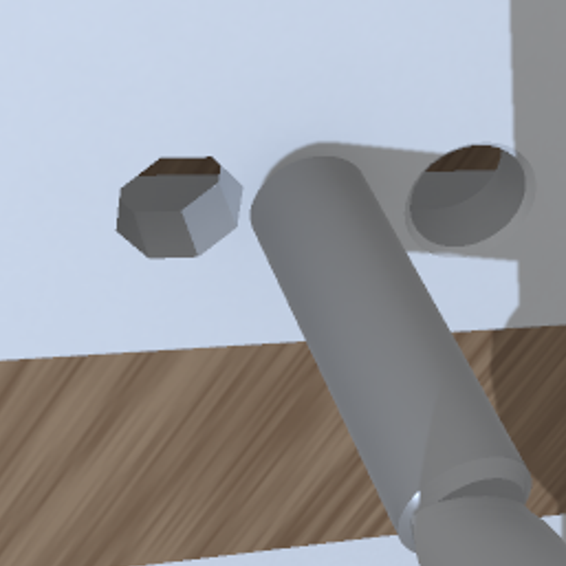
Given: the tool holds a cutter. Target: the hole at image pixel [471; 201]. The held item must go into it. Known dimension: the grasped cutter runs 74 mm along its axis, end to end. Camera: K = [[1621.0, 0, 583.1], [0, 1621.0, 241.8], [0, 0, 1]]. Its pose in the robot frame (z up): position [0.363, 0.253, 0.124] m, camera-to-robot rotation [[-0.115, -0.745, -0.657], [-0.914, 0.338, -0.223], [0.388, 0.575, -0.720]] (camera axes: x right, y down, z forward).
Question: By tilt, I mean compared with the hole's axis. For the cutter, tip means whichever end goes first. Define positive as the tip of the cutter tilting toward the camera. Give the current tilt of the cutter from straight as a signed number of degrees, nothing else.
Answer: 7
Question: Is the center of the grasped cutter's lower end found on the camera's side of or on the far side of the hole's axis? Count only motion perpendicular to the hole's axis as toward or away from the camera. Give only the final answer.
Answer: Camera's side
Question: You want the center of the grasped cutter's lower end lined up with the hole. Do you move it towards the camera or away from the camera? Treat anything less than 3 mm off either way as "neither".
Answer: Away
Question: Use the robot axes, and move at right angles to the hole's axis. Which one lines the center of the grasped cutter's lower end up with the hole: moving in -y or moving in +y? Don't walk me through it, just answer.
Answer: -y
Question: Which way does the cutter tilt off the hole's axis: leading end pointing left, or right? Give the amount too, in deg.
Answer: 1° left
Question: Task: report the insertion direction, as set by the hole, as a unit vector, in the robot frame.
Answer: [0.00, 0.00, -1.00]
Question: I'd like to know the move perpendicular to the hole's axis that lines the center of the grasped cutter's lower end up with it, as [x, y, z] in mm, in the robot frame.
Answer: [-6.7, -13.0, 0.0]
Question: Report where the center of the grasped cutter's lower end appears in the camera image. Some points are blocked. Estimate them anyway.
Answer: (305, 196)
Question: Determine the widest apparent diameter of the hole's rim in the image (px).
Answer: 123
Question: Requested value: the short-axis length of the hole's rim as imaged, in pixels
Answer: 93
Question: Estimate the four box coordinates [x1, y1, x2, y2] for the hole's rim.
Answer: [412, 149, 528, 251]
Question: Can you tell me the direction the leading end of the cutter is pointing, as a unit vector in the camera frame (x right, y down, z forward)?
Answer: [-0.43, -0.64, 0.63]
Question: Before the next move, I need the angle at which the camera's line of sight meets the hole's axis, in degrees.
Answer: 41
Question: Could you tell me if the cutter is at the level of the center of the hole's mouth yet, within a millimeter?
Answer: Yes
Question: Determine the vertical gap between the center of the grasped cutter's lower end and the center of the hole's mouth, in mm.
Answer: 0.6
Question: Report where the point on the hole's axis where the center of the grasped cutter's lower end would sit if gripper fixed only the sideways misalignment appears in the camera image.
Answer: (473, 205)
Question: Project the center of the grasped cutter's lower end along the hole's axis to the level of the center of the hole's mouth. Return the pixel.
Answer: (303, 192)
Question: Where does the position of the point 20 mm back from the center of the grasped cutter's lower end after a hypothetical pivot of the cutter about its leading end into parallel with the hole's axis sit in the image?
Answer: (381, 356)
